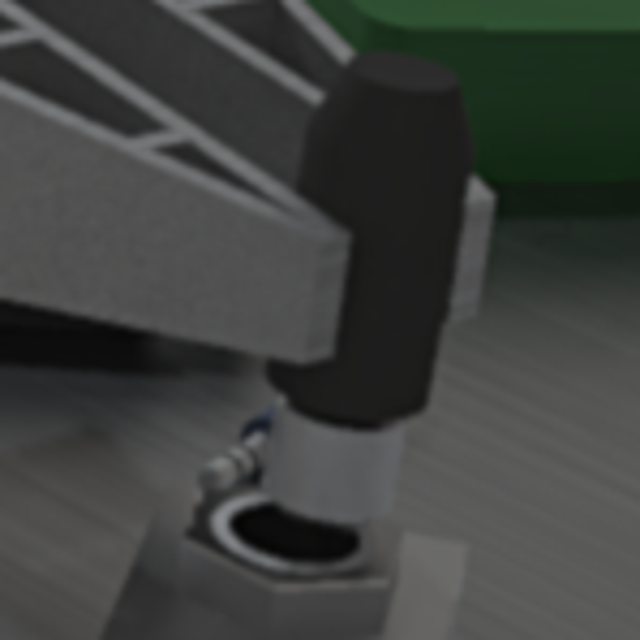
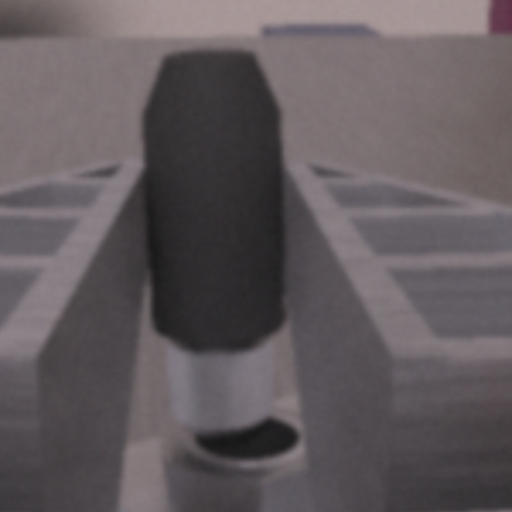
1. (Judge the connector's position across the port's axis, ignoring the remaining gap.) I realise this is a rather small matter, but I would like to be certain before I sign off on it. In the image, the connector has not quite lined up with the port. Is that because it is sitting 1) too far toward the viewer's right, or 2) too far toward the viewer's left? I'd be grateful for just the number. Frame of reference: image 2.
2

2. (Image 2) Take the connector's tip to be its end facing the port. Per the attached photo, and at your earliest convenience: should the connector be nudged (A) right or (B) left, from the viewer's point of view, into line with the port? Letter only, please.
A

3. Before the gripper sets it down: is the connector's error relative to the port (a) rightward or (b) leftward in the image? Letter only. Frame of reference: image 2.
b

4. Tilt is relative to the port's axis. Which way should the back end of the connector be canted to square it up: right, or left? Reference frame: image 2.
It should be canted right.

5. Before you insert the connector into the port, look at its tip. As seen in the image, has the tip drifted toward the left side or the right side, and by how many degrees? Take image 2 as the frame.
The right side, 1.9 degrees
